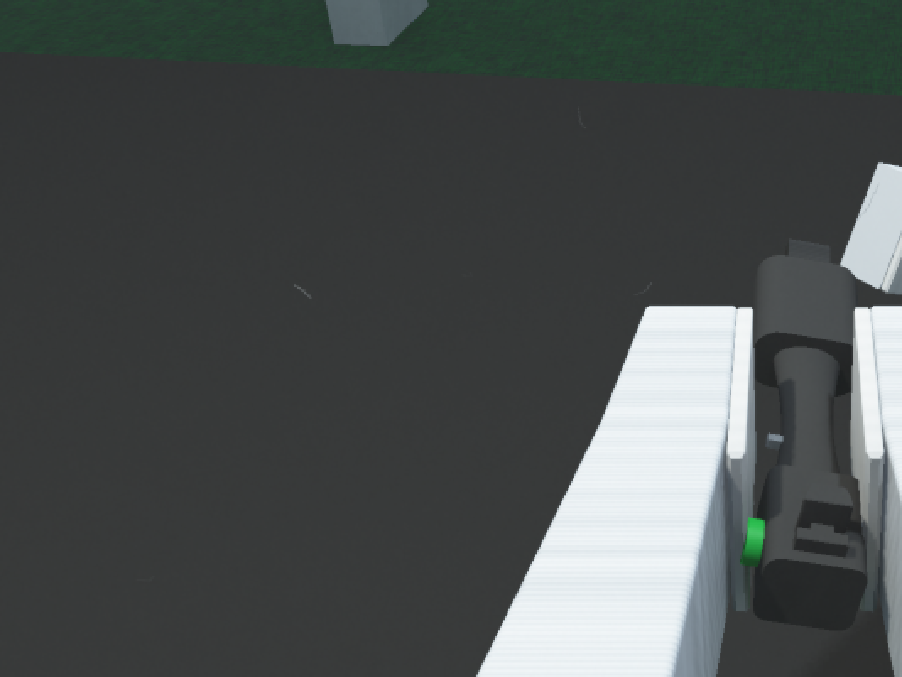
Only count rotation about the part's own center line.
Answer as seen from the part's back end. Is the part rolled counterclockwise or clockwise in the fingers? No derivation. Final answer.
Clockwise
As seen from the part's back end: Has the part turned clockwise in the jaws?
Yes
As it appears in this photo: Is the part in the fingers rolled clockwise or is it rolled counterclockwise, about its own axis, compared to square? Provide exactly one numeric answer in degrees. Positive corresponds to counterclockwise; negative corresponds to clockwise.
-12
